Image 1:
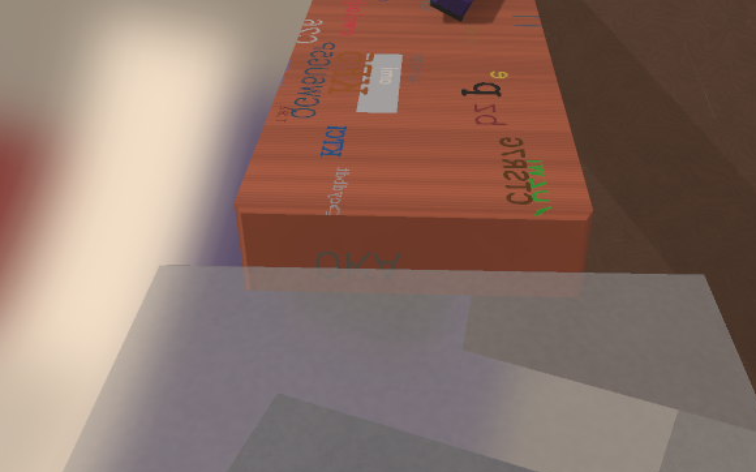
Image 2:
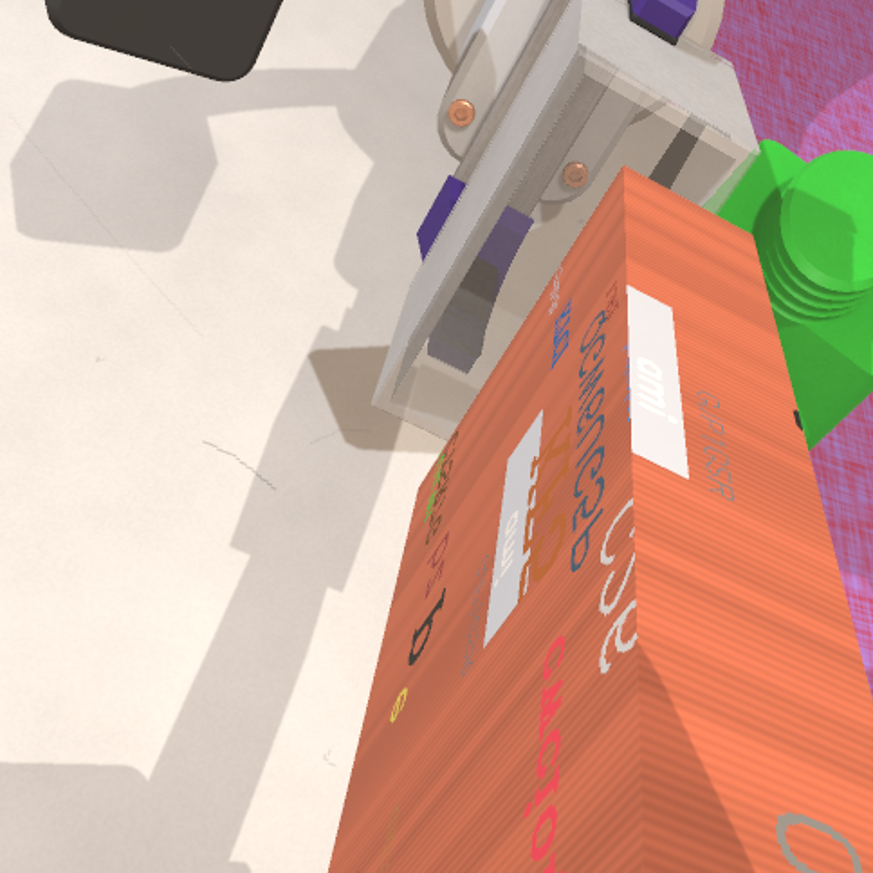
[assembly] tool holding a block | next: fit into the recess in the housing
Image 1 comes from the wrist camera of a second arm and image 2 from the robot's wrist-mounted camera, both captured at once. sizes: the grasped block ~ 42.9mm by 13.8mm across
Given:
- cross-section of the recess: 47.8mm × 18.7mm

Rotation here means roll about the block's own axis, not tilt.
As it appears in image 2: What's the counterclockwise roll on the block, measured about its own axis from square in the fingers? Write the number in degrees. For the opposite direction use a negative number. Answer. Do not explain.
-28

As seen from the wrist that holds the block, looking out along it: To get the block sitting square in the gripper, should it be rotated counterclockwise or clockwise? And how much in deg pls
28 degrees counterclockwise

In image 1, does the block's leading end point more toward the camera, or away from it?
toward

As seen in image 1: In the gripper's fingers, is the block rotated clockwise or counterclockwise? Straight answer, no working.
counterclockwise

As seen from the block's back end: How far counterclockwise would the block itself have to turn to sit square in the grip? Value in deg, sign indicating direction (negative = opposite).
28

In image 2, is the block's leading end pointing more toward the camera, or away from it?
away
